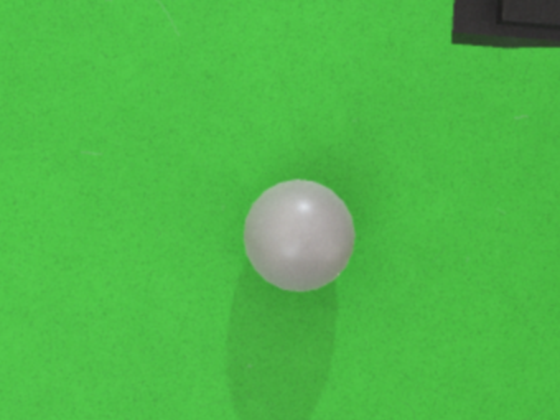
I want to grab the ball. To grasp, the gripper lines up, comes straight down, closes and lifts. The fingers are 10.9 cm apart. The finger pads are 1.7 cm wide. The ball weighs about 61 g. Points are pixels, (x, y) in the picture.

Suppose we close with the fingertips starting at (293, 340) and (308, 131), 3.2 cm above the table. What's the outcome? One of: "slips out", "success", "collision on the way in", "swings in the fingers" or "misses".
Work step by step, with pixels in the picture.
Way in: clear.
The fingers overlap it by 2.6 cm from their tips.
Width at the pads: 5.7 cm
Once gripped, the pads press on it about 10° from head-on.
Weight: about 61 g
Center of mass: (298, 235), 0.1 cm horizontally from the middle of where it's gripped
The pads can hold that.
Answer: success
